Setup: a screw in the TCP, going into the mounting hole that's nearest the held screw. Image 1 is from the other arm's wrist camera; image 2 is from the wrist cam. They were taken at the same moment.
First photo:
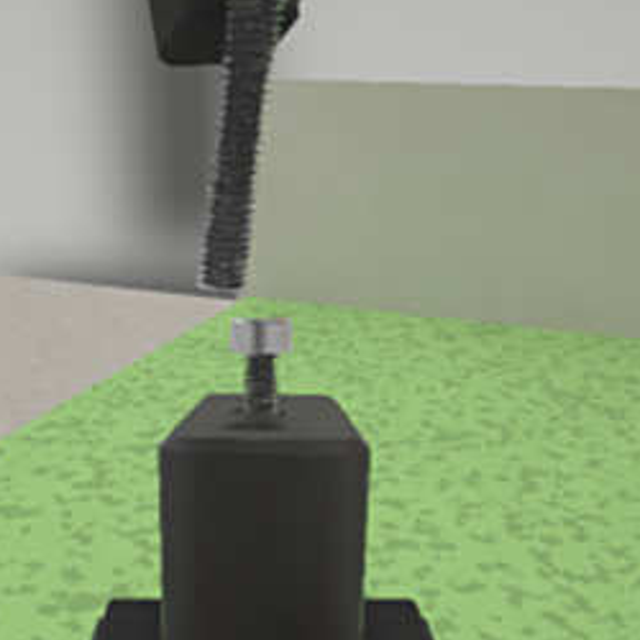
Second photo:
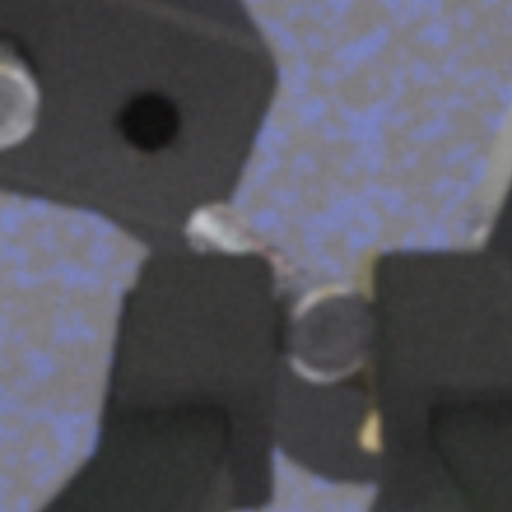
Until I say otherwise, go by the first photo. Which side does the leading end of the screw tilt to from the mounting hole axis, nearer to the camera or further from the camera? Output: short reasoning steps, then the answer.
If it were straight, the screw would be seen about 92° from end-on
It's seen about 80° from end-on
Its rear end leans 92 - 80 = 12° nearer to the camera, so its leading end points further from the camera
Final answer: Further

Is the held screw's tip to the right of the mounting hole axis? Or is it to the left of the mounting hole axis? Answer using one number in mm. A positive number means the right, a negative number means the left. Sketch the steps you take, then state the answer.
Leading end at x=221, y=288, mounting hole at x=257, y=426
Gap along the axis ≈ 11.4 mm
Pushed straight in, it lands at x=221, y=434
Its miss has a component of 36.0 px to the left
Scale that way ≈ 11.74 px/mm
Offset = 36.0 / 11.74 = 3.1 mm
Final answer: -3.1

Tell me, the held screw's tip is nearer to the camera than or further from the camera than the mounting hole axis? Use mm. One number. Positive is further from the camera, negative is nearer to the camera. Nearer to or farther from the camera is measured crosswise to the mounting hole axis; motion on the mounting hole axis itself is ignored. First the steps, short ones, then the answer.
The first photo: leading end at x=221, y=288, mounting hole at x=257, y=426
The second photo: leading end at x=213, y=229, mounting hole at x=151, y=126
Let g be the gap along the axis, d the offset away from the first photo's camera, and s the offset to the right in the first photo
s ≈ -3.1 mm
In the first photo it looks 10.7 mm out along the axis: 0.99 g + 0.12 d = 10.7
In the second photo it looks 2.9 mm across the axis (right is positive): -0.87 d + 0.5 s = 2.9
Solving: g = 11.4 mm, d = -5.1 mm
Final answer: -5.1

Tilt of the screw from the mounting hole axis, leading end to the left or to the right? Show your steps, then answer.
Leading end at x=221, y=288
10 mm back along its center line: x=238, y=147
If it were straight, that would be at x=221, y=148
The difference has a component of 17.6 px to the right
At about 13.51 px/mm, that's 17.6 / 13.51 = 1.3 mm
Its rear end leans asin(1.3 / 10) = 7° that way, so its leading end points to the left
Final answer: Left

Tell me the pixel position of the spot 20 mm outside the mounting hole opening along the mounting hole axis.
x=260, y=180

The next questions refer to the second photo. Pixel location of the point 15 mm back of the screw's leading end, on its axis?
x=287, y=294

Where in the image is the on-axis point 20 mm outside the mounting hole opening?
x=170, y=214

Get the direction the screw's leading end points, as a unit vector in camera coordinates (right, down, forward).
[-0.39, -0.28, 0.87]

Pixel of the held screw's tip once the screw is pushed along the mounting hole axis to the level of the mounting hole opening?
x=198, y=178
